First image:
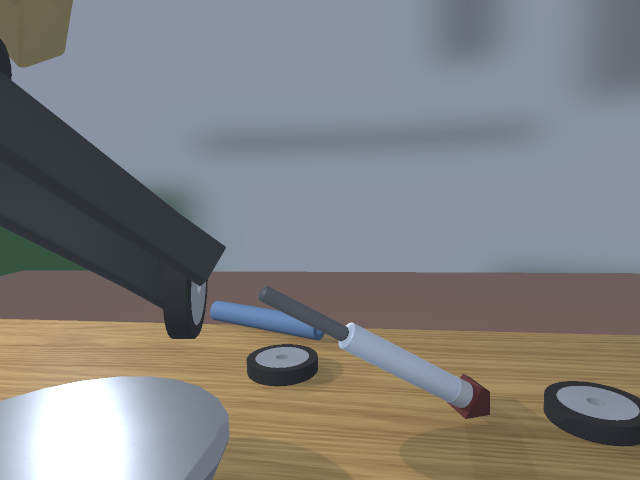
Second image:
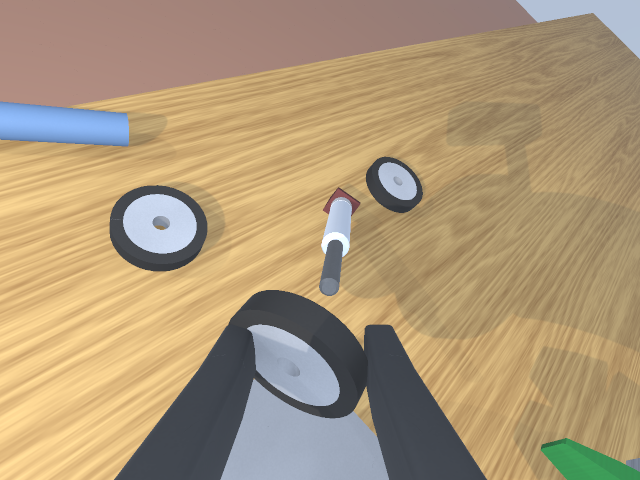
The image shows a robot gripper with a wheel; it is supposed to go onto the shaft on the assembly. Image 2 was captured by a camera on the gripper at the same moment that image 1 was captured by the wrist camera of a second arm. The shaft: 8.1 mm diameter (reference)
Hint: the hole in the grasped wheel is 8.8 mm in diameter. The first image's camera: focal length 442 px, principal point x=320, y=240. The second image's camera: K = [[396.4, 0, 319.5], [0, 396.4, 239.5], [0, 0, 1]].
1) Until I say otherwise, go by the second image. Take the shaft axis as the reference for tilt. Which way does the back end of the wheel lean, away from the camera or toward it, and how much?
Away from the camera, 22 degrees.
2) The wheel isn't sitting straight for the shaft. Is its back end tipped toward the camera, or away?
Away
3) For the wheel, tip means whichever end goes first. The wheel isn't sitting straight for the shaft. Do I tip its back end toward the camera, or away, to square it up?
Toward
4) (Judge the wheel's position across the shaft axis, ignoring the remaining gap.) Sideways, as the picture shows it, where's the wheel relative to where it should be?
Too far left
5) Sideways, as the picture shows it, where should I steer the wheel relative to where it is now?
Further right
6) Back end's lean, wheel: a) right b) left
b
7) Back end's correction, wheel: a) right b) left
a
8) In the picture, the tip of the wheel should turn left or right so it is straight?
left
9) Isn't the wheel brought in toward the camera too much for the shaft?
No
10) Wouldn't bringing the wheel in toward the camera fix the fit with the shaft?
Yes
